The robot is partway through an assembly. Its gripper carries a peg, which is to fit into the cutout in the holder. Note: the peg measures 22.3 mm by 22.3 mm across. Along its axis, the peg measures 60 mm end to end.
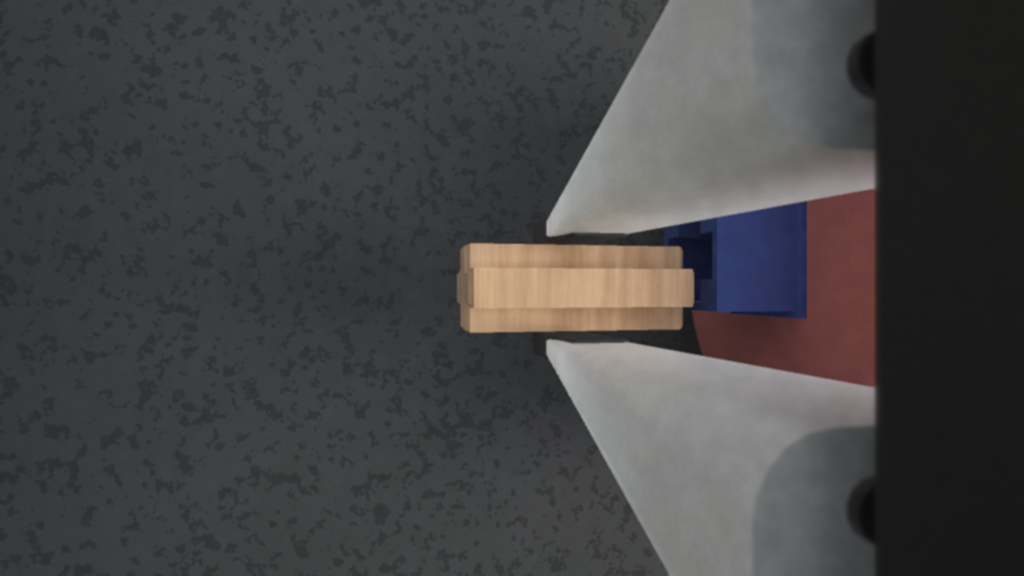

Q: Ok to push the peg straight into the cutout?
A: Not yet. Shift the peg 8.6 mm up in the image and 5.3 mm away from the camera. Then push it straight in.
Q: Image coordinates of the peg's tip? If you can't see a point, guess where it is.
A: (676, 288)
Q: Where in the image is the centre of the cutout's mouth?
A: (688, 257)
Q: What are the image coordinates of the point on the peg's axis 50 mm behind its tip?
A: (500, 288)
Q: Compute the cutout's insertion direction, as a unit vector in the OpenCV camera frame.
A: [0.97, 0.00, 0.22]
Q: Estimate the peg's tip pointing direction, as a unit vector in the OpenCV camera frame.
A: [0.97, 0.00, 0.22]
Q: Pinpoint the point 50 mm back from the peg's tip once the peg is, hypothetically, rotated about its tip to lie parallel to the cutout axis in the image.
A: (500, 288)
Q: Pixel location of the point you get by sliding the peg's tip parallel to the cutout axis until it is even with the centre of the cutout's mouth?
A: (697, 288)
